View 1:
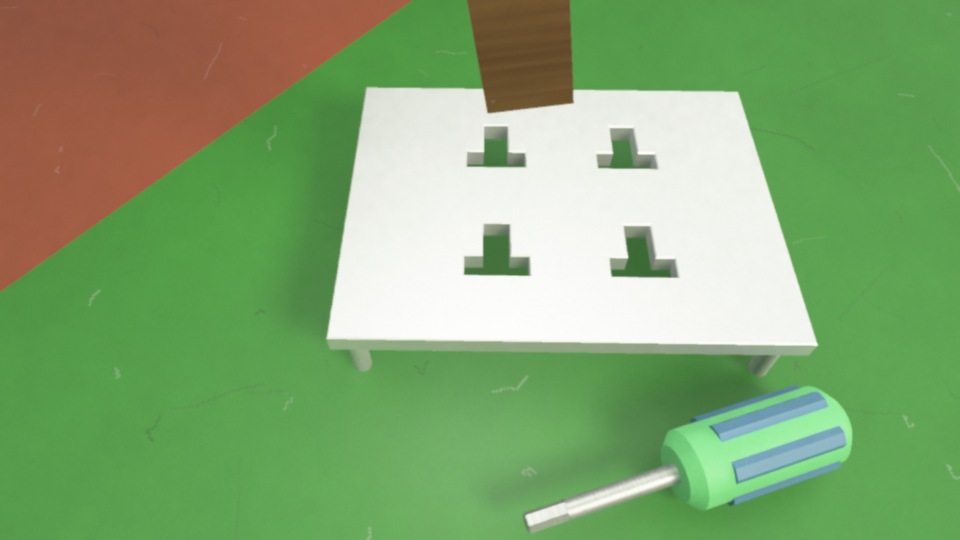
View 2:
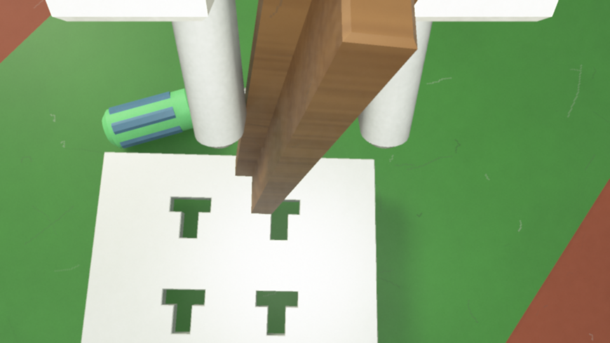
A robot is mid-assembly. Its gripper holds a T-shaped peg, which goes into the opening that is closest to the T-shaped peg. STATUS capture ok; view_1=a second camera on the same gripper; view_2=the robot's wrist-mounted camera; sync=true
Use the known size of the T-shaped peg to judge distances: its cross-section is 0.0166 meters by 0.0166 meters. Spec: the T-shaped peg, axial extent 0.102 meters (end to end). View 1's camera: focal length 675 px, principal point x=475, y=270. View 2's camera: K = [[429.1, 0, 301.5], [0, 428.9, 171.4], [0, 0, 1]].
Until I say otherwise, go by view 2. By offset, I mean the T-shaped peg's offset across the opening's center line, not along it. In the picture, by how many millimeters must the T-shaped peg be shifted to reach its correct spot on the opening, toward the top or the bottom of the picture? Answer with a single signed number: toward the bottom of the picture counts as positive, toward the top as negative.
+3.6 mm
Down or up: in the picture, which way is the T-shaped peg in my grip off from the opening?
up
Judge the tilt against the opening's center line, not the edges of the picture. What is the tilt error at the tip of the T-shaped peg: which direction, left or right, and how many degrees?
Left, 9°
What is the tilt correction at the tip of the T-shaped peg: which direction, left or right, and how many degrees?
Right, 9°
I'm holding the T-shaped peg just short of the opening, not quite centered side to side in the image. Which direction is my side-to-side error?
Leftward.
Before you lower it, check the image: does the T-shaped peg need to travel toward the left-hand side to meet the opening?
No
